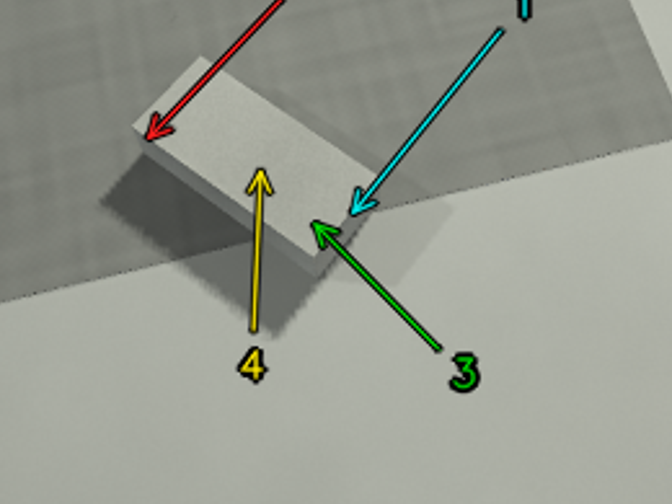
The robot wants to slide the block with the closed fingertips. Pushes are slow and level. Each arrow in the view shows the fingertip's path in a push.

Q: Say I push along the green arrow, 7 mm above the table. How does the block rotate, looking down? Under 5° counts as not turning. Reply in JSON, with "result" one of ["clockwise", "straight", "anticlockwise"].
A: {"result": "straight"}
